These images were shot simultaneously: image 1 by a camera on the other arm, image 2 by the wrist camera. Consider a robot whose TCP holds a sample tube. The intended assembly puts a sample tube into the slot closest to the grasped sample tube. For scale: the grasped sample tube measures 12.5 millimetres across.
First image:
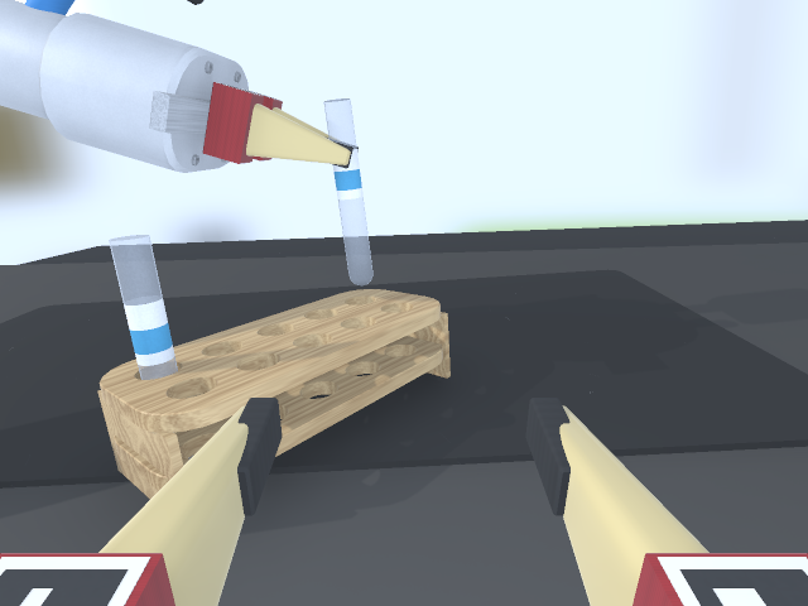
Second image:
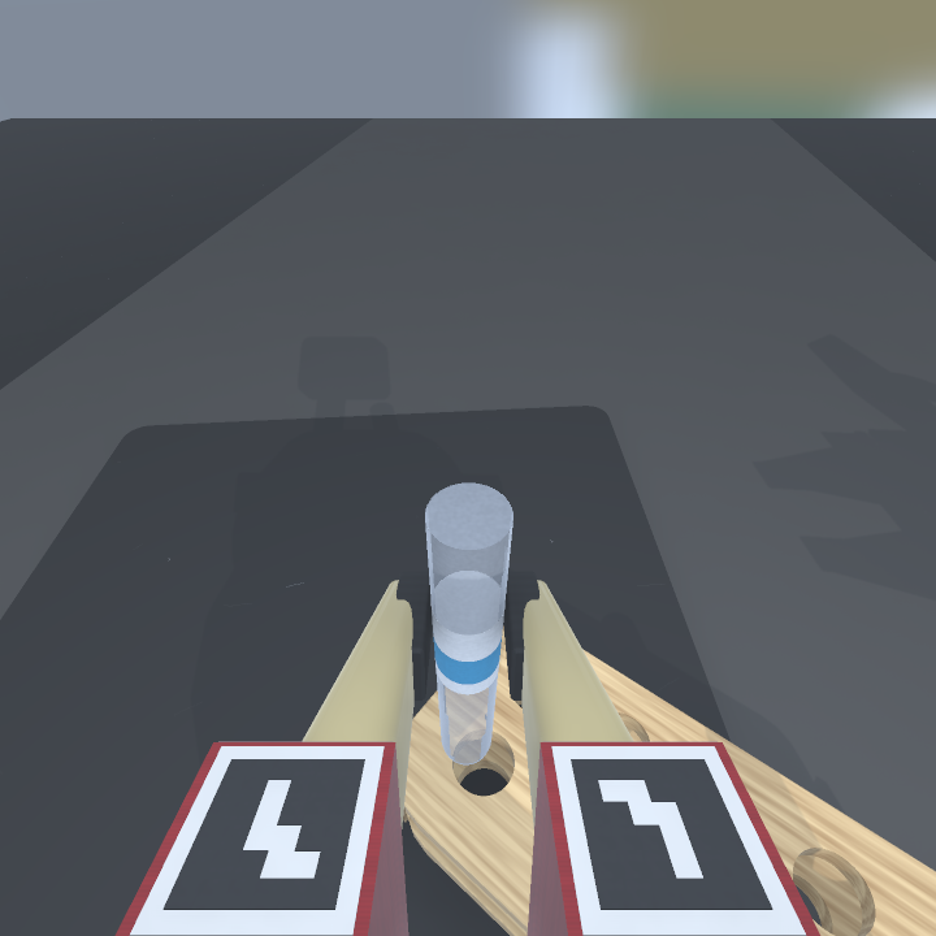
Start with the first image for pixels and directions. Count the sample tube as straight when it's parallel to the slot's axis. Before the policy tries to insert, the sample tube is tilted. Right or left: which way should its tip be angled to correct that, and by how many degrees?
Left, 2 degrees
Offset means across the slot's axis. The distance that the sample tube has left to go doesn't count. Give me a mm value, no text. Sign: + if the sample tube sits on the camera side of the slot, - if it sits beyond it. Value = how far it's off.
-4.0
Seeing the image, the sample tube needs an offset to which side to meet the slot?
The left
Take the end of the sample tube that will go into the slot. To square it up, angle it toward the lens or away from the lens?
Toward the lens
